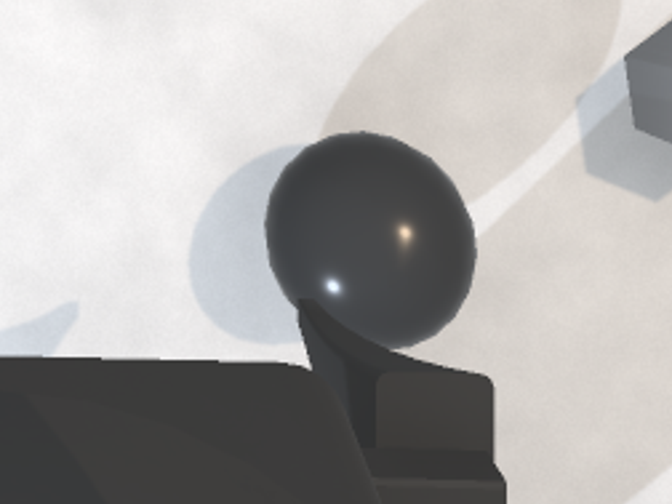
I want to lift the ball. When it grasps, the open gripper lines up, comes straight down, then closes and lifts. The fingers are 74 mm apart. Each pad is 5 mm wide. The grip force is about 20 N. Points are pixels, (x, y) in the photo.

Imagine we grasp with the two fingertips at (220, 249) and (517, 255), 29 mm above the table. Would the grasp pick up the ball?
Yes.
